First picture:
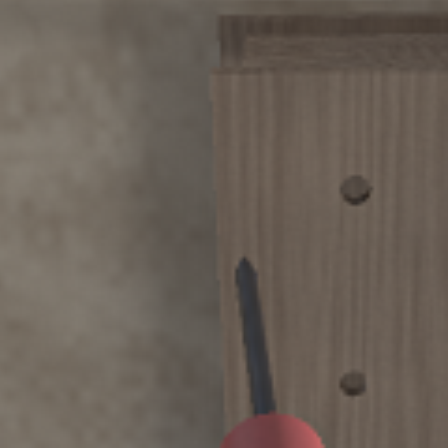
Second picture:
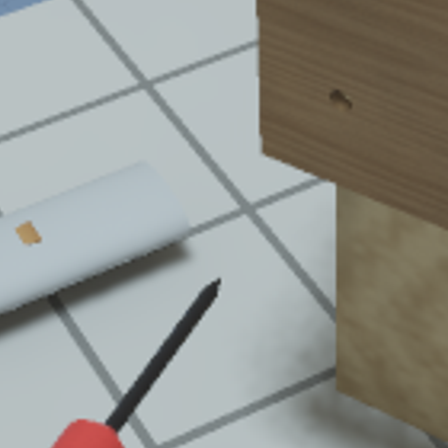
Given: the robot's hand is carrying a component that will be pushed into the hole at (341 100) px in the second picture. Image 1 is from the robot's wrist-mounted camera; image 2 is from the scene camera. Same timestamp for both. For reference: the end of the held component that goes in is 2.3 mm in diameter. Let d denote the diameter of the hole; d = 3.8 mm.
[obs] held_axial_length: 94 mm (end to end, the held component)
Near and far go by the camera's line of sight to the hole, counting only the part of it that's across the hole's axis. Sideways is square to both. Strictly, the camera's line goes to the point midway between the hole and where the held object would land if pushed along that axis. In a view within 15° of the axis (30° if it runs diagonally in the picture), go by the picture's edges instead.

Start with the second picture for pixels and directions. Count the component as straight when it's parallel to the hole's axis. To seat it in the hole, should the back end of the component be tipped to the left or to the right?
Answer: left

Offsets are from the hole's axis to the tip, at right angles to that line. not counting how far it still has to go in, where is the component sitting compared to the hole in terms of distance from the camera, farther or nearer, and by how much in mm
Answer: farther, 13.0 mm

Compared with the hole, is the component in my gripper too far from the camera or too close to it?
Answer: It's too far from the camera.

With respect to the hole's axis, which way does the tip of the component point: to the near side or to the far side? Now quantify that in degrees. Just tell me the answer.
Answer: 8 deg to the far side

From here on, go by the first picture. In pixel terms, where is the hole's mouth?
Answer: [355, 190]

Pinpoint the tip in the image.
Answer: [243, 257]

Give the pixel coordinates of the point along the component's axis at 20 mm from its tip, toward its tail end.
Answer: [257, 357]

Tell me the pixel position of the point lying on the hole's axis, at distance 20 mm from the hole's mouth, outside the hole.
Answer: [361, 252]

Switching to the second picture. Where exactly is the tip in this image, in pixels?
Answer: [220, 278]

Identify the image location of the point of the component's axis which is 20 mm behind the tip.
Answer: [155, 367]

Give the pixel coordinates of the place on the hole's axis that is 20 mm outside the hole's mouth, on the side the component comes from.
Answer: [271, 181]

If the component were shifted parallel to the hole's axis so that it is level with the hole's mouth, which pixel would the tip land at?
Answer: [322, 158]

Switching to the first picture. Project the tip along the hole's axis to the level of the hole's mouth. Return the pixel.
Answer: [249, 165]
